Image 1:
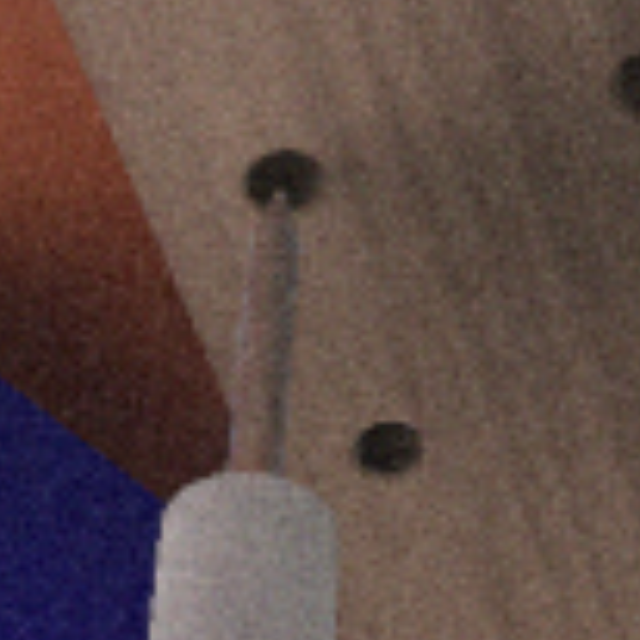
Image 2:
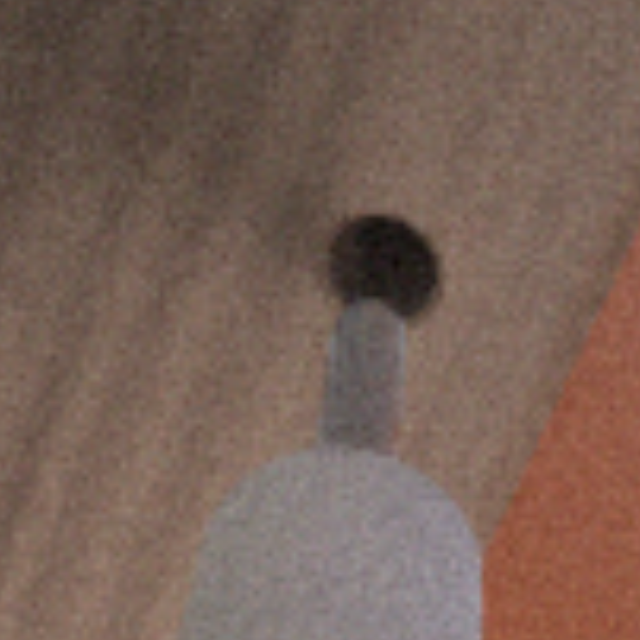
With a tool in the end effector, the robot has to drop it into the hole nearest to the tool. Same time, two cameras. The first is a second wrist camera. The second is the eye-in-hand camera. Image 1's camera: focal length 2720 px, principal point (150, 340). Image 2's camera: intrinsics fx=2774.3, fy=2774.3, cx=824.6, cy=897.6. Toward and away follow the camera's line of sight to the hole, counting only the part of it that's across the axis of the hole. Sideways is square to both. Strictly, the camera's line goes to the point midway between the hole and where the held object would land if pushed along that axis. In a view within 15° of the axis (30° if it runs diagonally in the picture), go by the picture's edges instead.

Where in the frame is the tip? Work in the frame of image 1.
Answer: (278, 193)

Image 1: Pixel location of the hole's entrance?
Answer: (285, 185)

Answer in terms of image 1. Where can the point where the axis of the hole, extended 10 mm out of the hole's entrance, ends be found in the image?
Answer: (288, 279)

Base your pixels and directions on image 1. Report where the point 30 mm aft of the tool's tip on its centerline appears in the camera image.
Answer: (250, 533)

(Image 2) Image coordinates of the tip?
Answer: (373, 301)

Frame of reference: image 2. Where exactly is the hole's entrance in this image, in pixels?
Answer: (380, 272)

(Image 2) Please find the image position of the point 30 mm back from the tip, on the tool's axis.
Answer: (341, 579)

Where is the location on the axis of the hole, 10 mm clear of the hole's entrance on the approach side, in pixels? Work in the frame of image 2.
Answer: (347, 349)

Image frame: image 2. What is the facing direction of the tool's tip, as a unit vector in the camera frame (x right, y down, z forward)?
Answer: [-0.10, -0.51, 0.85]

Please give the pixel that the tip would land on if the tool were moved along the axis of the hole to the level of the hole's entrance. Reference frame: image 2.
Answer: (379, 289)

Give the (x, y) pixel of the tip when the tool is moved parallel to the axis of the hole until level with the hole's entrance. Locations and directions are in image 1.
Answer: (278, 177)

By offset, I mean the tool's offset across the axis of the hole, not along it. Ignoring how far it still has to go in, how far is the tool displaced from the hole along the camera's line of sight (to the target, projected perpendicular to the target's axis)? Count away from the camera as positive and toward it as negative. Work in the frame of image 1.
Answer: -1 mm

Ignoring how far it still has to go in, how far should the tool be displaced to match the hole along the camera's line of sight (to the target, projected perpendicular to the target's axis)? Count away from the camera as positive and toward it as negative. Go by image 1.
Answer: +1 mm

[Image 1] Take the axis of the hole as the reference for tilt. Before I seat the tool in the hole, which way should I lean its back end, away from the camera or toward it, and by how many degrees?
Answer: Toward the camera, by 4 degrees.

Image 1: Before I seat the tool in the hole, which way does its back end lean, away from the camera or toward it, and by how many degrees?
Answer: Away from the camera, by 4 degrees.

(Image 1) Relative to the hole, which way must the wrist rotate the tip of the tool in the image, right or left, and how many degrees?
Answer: Left, 4 degrees
